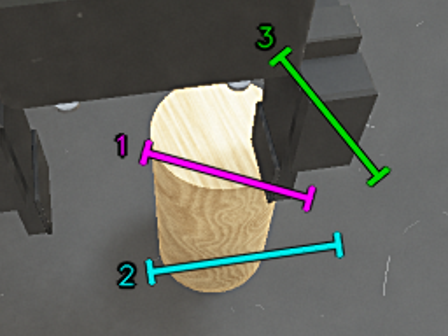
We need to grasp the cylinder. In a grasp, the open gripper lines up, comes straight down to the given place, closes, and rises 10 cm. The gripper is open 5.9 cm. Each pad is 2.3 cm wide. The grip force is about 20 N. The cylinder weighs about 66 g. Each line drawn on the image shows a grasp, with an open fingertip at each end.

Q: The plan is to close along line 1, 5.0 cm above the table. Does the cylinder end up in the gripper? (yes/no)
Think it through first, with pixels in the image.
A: Open fingertips: [145, 152] and [309, 198]
Way in: clear.
The fingers overlap it by 2.7 cm from their tips.
Width at the pads: 4.2 cm
Once gripped, the pads press on it head-on.
Weight: about 66 g
Center of mass: [214, 195], 0.2 cm horizontally from the middle of where it's gripped
The pads can hold that.
Answer: yes
